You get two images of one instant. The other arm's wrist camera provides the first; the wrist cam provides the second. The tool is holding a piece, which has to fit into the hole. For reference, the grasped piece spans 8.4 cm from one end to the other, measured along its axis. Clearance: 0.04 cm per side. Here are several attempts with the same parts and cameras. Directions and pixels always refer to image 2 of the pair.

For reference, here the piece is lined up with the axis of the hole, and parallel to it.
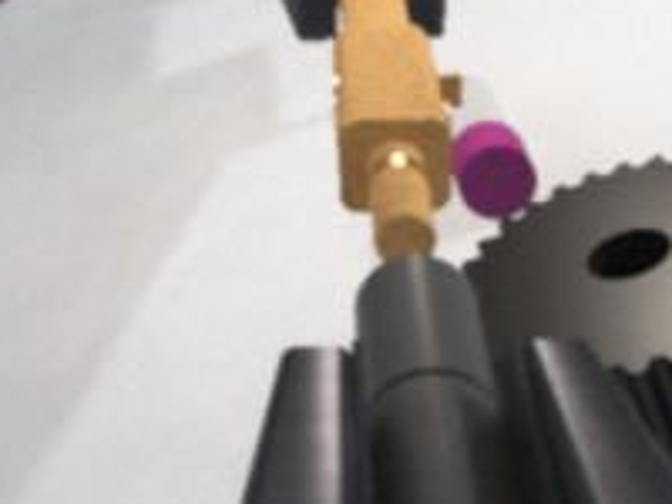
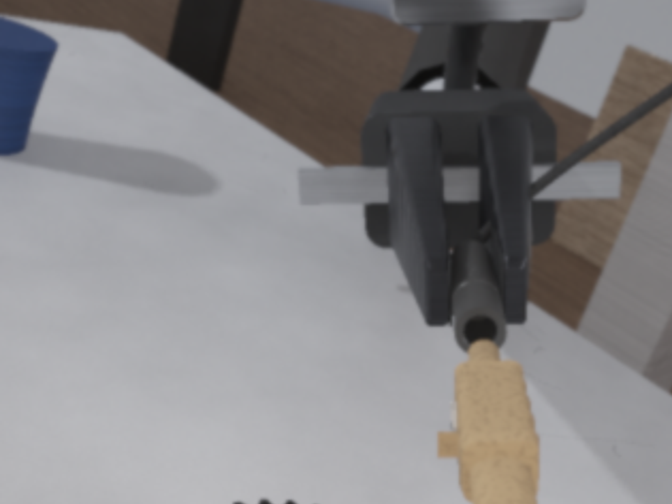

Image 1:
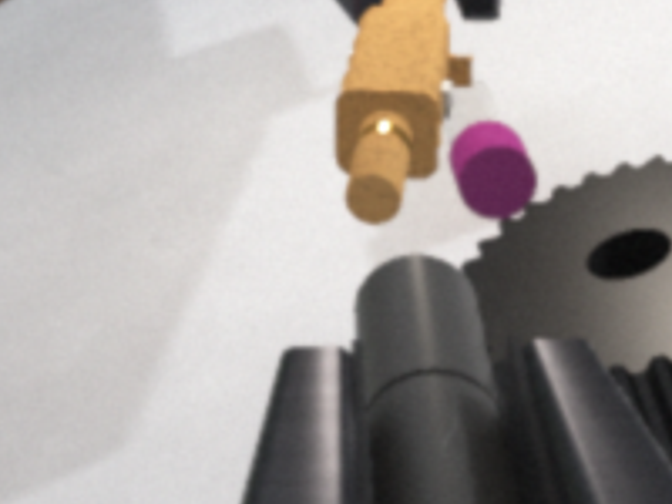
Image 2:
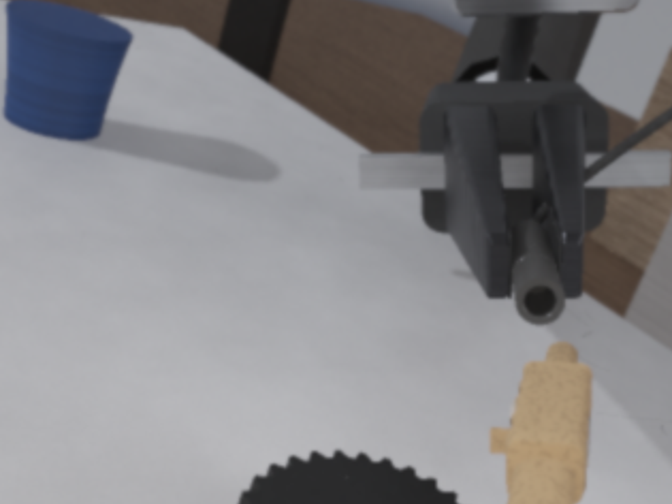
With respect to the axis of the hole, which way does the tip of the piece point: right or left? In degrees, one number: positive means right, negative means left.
8.8
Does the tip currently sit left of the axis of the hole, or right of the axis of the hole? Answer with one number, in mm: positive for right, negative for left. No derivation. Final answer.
2
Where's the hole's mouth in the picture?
(540, 302)
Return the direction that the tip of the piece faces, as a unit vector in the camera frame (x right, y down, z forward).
[0.17, -0.30, 0.94]

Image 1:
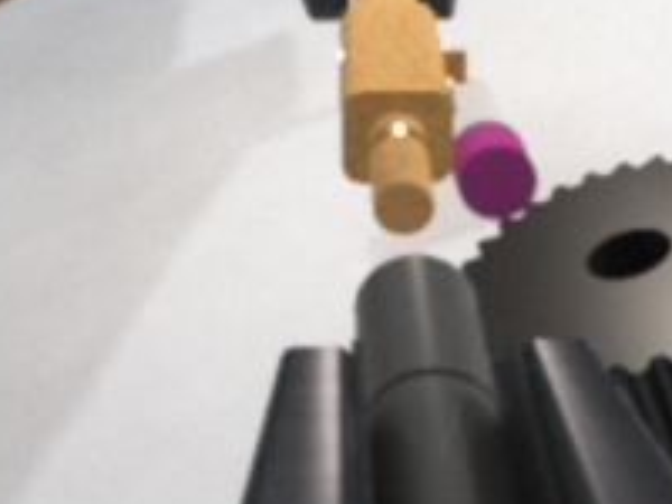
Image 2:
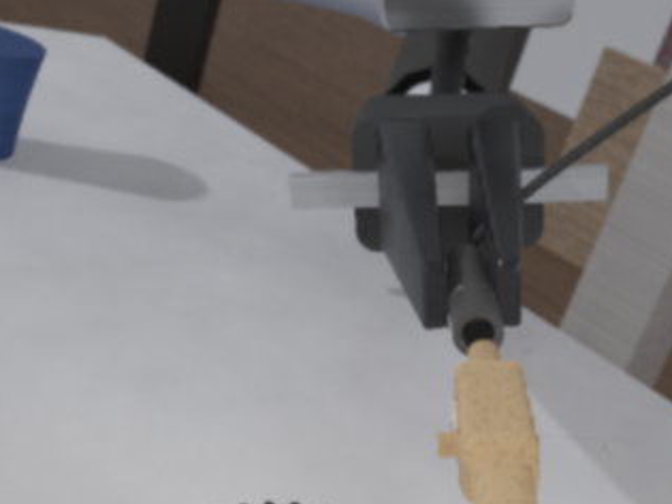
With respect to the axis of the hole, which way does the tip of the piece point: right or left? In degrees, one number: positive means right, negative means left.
1.4
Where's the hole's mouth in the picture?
(478, 334)
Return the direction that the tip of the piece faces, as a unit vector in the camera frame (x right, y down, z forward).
[-0.03, -0.30, 0.95]

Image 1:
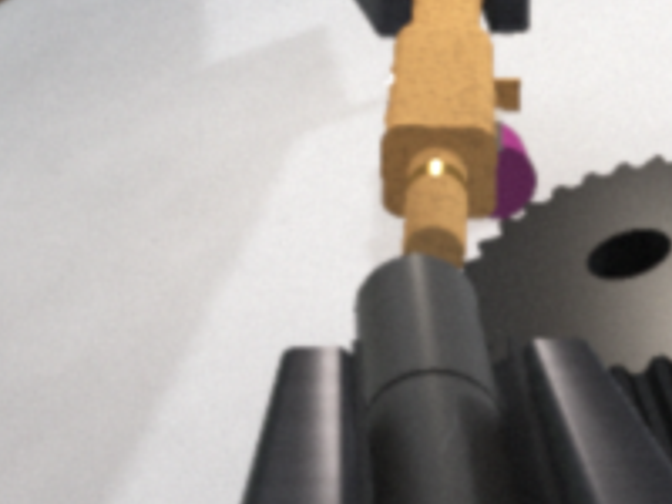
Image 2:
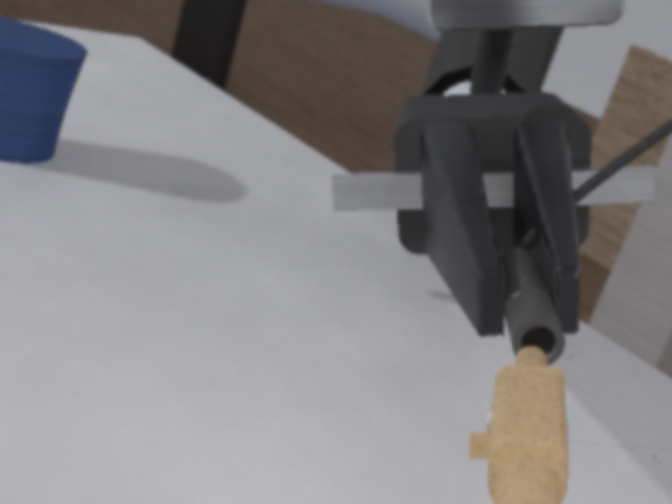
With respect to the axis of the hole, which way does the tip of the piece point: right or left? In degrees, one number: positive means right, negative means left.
6.5
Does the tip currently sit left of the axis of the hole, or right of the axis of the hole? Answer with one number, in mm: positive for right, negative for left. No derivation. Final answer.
-2
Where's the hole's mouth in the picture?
(538, 343)
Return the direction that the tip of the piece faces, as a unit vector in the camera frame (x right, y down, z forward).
[0.09, -0.28, 0.96]
